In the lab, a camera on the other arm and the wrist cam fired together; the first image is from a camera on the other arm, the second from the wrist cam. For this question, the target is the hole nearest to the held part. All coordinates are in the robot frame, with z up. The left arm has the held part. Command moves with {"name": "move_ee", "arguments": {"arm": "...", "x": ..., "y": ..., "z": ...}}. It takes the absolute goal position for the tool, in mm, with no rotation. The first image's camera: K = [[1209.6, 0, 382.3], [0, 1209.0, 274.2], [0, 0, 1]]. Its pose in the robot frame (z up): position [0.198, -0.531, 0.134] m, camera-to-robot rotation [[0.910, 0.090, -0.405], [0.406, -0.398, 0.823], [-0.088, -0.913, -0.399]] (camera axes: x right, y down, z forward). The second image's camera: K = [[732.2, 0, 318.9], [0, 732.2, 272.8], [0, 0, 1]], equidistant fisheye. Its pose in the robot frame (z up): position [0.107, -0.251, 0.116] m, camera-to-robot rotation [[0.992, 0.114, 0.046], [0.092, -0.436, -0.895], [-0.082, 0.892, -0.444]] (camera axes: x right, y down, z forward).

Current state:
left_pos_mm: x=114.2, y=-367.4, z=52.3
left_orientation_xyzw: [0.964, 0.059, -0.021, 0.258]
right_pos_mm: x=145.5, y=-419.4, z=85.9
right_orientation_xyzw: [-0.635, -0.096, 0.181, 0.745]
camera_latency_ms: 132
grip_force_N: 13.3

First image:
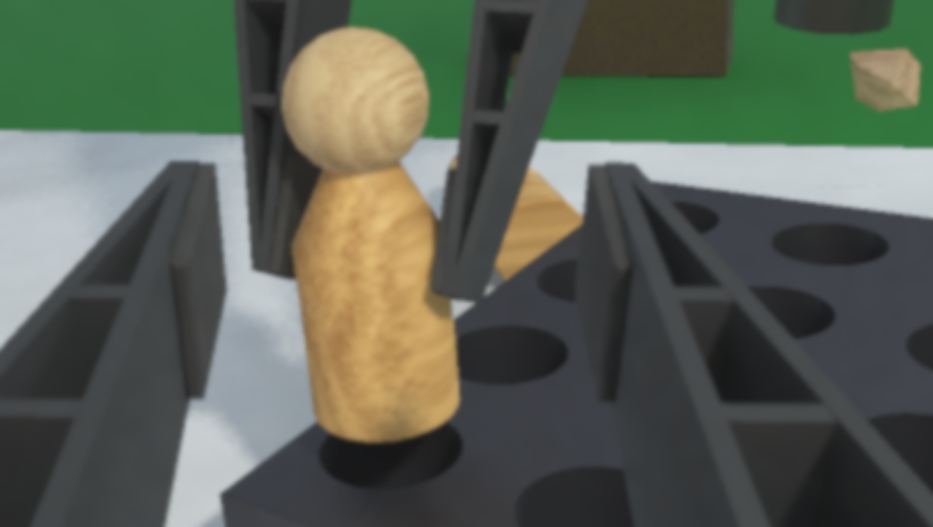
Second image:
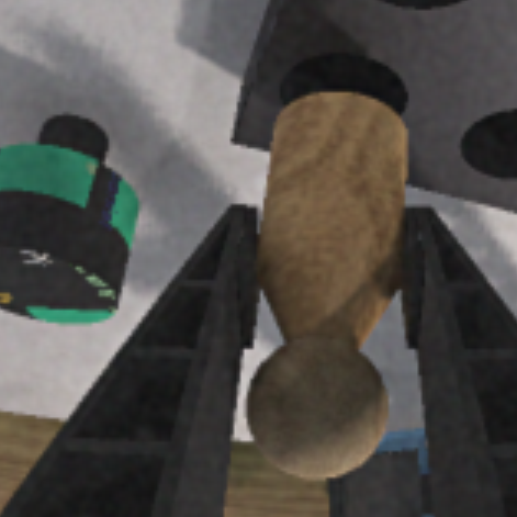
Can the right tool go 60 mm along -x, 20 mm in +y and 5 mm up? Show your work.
Now at x=145.5, y=-419.4, z=85.9
Move by x=-60.0, y=20.0, z=5.0
x: 145.5 - 60.0 = 85.5
y: -419.4 + 20.0 = -399.4
z: 85.9 + 5.0 = 90.9
=> {"name": "move_ee", "arguments": {"arm": "right", "x": 85.5, "y": -399.4, "z": 90.9}}
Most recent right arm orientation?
[-0.635, -0.096, 0.181, 0.745]
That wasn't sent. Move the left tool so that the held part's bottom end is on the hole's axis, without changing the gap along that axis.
{"name": "move_ee", "arguments": {"arm": "left", "x": 114.2, "y": -367.4, "z": 52.3}}
